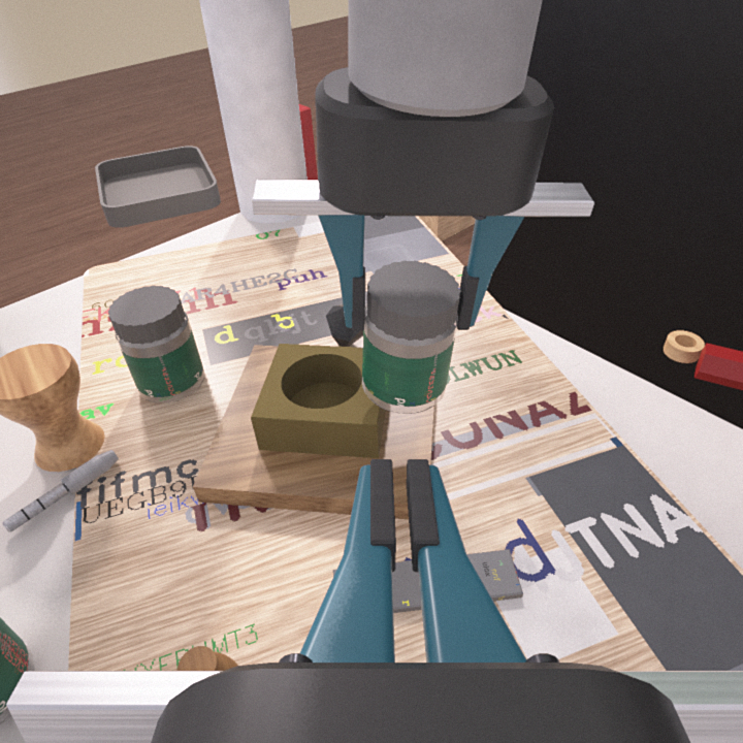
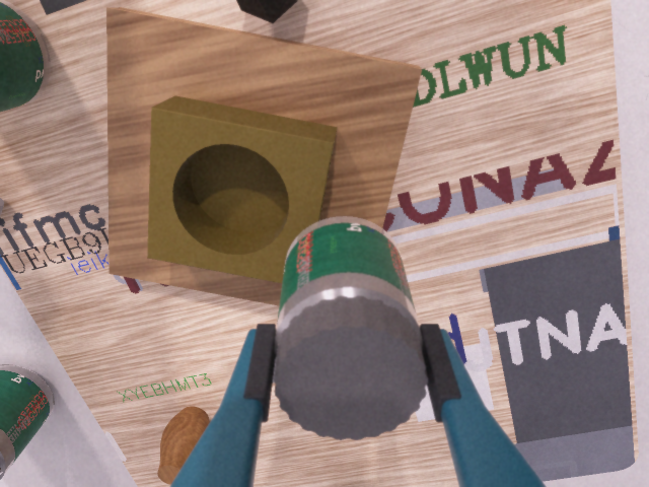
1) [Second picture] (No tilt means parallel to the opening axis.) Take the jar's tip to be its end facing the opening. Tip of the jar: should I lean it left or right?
Right.

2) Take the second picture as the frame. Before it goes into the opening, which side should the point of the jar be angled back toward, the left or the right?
It should be angled back toward the right.

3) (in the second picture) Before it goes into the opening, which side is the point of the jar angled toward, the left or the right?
It's angled toward the left.

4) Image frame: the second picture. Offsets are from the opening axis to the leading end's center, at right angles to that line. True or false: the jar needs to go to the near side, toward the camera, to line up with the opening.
True

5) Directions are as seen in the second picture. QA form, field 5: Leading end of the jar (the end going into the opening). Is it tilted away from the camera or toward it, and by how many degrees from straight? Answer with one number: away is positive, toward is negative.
-2°

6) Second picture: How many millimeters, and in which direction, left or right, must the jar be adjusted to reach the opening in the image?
44 mm, left
